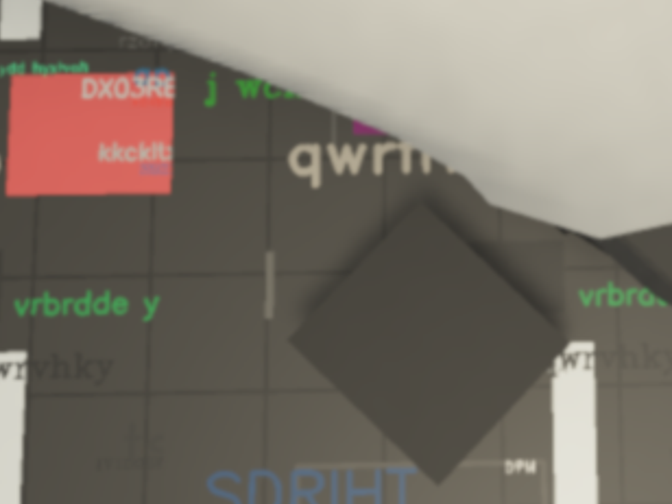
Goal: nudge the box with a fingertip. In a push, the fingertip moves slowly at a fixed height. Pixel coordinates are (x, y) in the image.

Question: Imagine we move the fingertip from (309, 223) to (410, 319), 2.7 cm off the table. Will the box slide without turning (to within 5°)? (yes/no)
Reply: yes
